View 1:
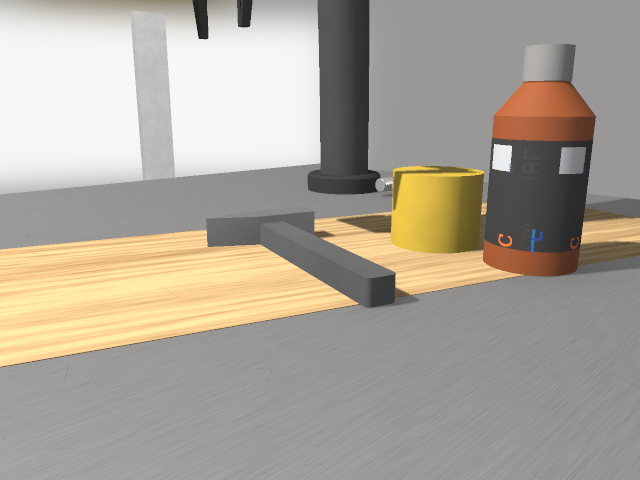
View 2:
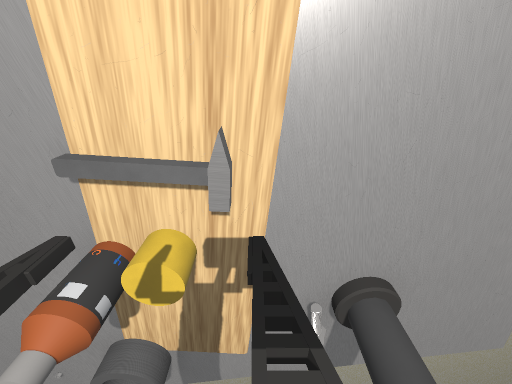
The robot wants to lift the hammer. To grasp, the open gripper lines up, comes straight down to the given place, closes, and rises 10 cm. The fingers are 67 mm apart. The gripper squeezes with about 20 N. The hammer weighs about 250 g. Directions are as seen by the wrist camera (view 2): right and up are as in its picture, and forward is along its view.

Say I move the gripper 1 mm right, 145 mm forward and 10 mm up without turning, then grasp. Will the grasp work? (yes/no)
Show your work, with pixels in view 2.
Open fingertips: [189, 200] and [254, 200]
Their height above the table: 14 mm
Way in: clear.
The fingers overlap it by 7 mm from their tips.
Width at the pads: 20 mm
Once gripped, the pads press on it head-on.
Weight: about 250 g
Center of mass: [211, 177], 27 mm horizontally from the middle of where it's gripped
The pads can hold that.
Answer: yes
